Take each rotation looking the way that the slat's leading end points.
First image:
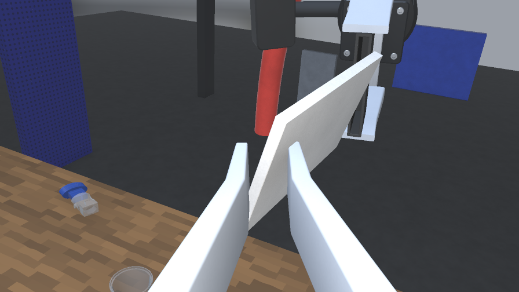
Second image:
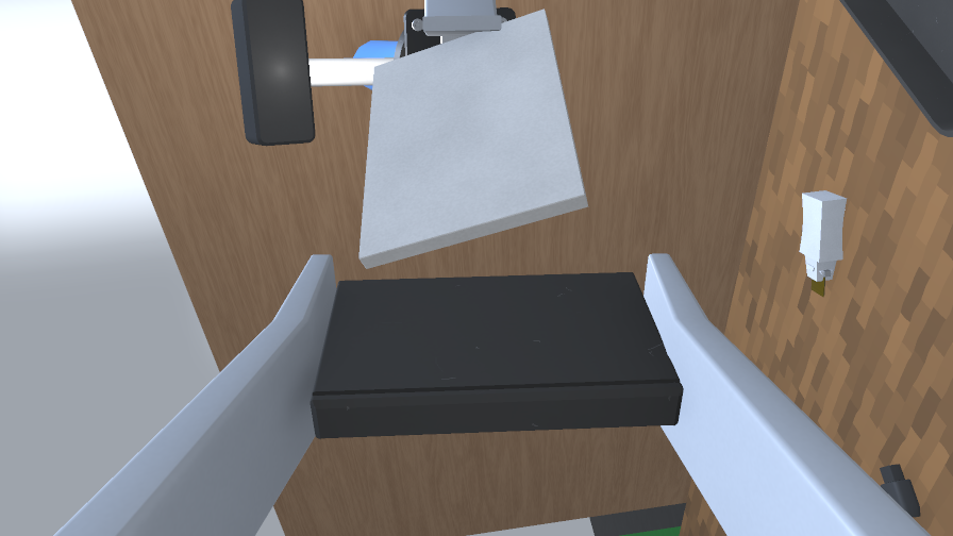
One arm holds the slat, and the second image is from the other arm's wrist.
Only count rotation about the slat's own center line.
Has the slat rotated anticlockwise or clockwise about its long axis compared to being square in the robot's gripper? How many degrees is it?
20 deg clockwise
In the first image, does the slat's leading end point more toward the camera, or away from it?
Away
